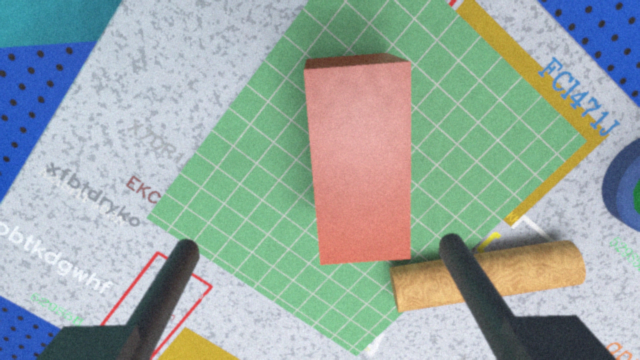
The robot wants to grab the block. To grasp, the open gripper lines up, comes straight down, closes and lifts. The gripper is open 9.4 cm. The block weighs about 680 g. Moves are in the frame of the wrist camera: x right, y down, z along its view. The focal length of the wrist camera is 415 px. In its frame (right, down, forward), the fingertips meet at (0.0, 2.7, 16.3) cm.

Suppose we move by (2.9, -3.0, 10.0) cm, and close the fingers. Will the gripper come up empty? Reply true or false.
true
